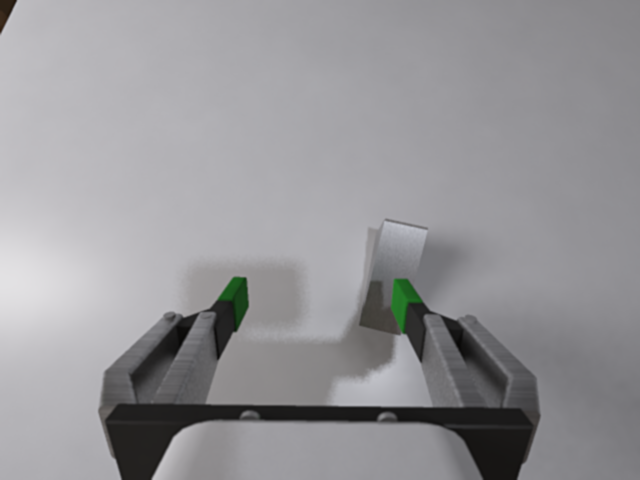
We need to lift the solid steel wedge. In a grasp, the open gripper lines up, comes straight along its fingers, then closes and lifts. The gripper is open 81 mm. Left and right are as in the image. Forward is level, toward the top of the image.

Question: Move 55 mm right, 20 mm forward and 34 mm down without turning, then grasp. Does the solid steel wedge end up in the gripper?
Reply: Yes.
